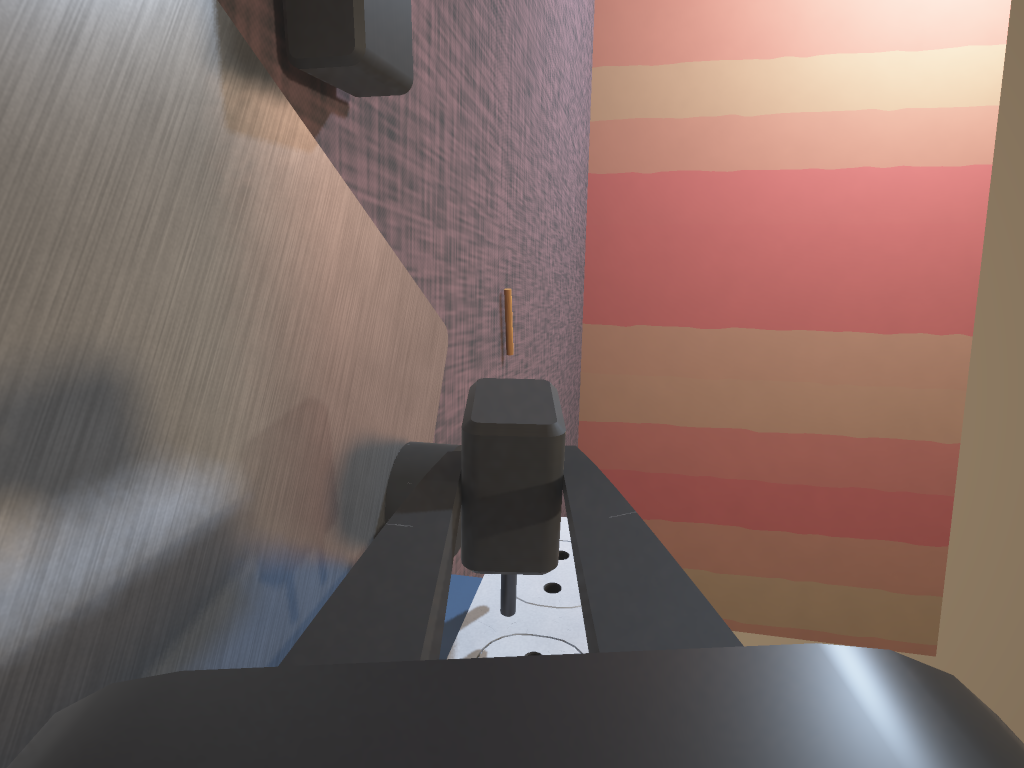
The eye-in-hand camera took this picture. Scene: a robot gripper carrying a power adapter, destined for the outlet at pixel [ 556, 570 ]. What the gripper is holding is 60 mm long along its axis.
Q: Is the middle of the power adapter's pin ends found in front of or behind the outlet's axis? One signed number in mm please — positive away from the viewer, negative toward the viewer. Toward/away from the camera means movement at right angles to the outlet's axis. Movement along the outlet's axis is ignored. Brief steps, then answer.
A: Tip at [508, 592], outlet at [556, 570]
Gap along the axis ≈ 7.5 mm
Pushed straight in, it lands at [508, 613]
Its miss has a component of 42.7 px toward the viewer
Scale that way ≈ 1.94 px/mm
Offset = 42.7 / 1.94 = 22.0 mm
Answer: -22.0
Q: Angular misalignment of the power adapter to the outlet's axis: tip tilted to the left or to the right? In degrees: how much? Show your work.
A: Tip at [508, 592]
50 mm back along its center line: [512, 435]
If it were straight, that would be at [505, 434]
The difference has a component of 7.8 px to the right
At about 3.68 px/mm, that's 7.8 / 3.68 = 2.1 mm
Its tail end leans asin(2.1 / 50) = 2° that way, so its tip points to the left
Answer: 2° left
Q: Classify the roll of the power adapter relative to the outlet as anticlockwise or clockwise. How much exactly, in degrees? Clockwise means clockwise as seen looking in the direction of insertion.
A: 12° anticlockwise
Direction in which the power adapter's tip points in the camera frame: [-0.03, 0.95, 0.31]
